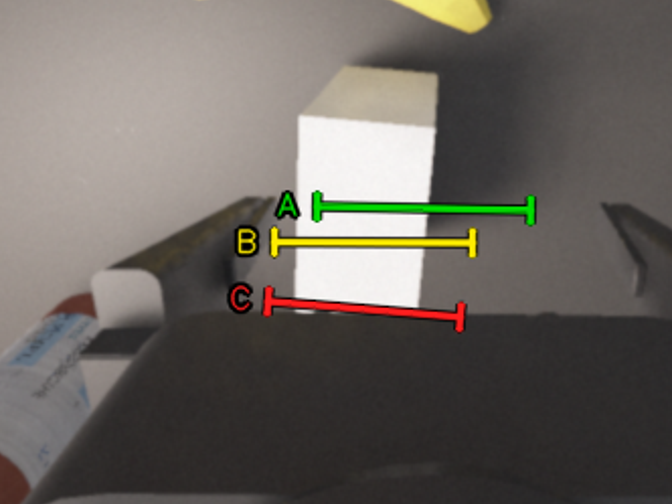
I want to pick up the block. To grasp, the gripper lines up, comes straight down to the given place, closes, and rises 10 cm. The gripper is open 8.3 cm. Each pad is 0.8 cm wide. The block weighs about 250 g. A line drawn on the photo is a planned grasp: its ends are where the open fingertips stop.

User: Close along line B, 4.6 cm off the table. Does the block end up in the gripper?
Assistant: Yes
